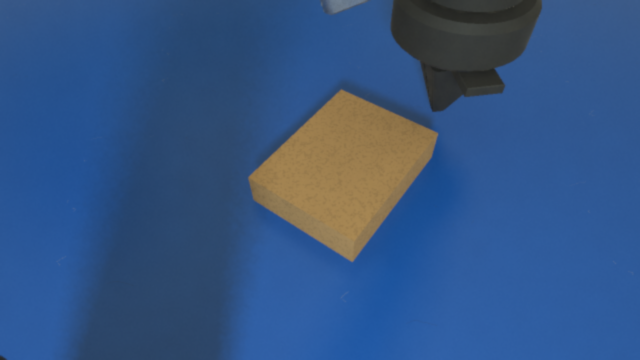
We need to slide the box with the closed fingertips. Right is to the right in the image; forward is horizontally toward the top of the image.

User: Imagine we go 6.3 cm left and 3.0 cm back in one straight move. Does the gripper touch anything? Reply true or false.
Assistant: true
